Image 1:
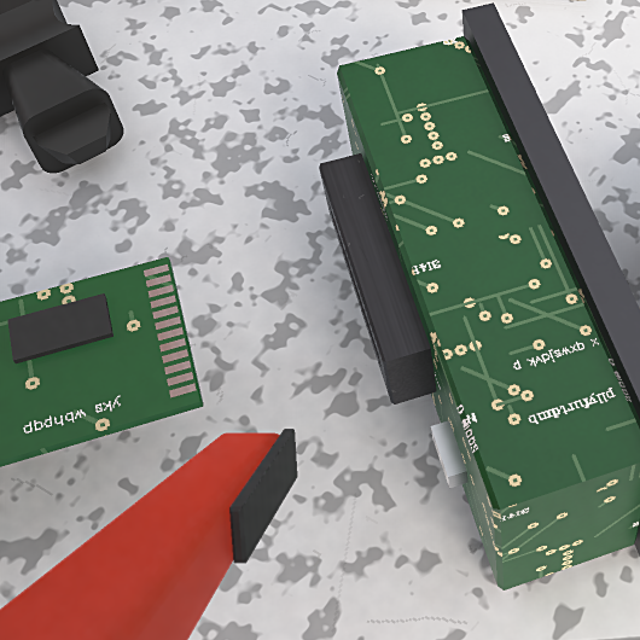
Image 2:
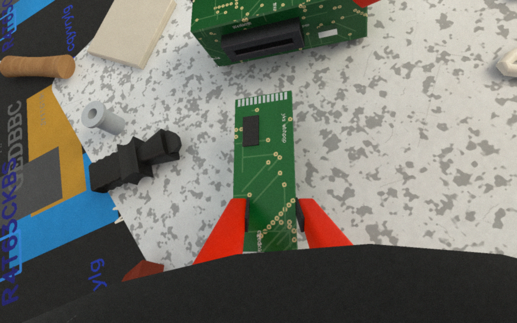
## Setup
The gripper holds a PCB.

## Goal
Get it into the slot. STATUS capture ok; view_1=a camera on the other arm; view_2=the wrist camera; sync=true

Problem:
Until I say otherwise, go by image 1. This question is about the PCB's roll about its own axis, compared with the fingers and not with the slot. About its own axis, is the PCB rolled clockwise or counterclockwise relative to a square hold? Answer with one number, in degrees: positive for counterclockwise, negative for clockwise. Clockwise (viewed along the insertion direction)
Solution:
18.6

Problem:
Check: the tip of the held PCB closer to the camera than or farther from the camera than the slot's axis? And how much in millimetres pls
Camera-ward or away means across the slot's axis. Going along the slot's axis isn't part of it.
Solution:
farther, 0.1 mm
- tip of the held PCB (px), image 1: [185, 328]
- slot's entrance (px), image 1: [354, 282]
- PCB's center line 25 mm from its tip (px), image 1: [10, 378]
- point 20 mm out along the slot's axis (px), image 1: [223, 318]
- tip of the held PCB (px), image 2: [262, 95]
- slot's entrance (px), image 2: [262, 47]
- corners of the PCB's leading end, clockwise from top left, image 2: [235, 99], [291, 90], [292, 91], [236, 101]
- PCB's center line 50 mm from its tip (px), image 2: [263, 206]
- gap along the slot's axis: 25.6 mm
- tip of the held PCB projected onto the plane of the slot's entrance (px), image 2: [262, 47]
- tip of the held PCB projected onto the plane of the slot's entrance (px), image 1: [353, 281]

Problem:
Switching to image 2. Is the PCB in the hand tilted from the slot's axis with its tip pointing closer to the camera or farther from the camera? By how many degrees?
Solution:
closer, 0.1°
